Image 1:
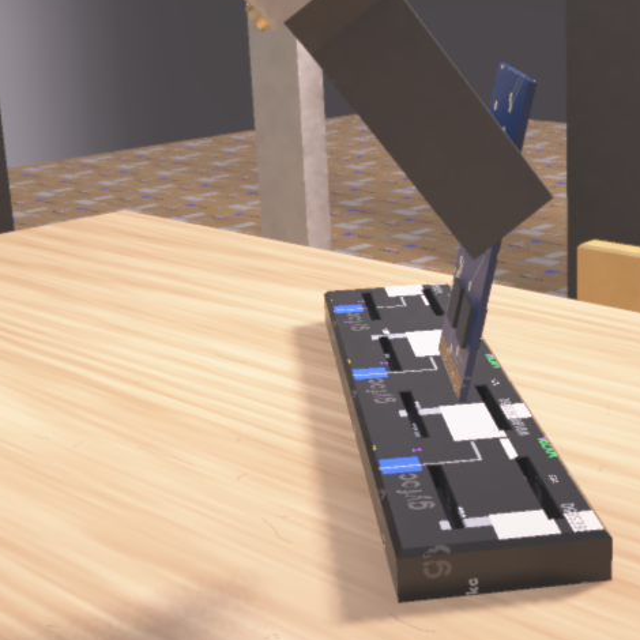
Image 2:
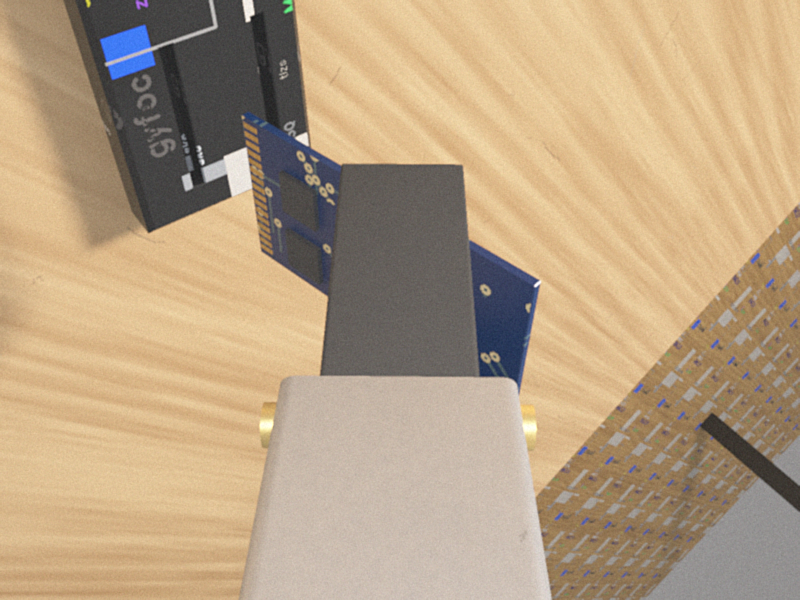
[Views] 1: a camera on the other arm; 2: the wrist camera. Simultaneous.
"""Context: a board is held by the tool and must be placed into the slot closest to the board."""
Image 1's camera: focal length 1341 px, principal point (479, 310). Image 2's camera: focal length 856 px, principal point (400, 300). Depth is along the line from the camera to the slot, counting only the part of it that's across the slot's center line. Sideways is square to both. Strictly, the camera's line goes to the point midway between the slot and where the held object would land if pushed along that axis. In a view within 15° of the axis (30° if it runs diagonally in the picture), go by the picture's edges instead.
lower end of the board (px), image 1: (451, 374)
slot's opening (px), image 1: (445, 494)
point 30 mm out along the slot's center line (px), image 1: (441, 363)
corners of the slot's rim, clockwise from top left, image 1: (427, 465), (439, 463), (465, 527), (451, 528)
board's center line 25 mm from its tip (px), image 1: (475, 262)
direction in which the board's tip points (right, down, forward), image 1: [-0.21, 0.95, 0.25]
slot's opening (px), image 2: (183, 120)
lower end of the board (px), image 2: (254, 186)
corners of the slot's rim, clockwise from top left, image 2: (158, 48), (172, 44), (205, 183), (193, 187)
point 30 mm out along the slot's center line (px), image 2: (251, 193)
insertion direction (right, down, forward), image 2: [-0.58, -0.59, 0.57]
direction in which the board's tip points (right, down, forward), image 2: [-0.75, -0.49, 0.45]
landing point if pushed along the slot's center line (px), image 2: (192, 120)
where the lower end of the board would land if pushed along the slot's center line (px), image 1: (454, 494)
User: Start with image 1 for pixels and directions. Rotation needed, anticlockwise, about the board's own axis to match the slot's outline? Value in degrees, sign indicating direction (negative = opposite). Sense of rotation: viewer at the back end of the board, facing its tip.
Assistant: 2
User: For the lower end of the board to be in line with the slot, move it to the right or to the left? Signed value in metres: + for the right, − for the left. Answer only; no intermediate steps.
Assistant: -0.0020
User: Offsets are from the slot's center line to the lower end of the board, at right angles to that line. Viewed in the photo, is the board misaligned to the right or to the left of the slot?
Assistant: Right
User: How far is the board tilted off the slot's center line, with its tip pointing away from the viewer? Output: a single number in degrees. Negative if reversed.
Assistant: -1
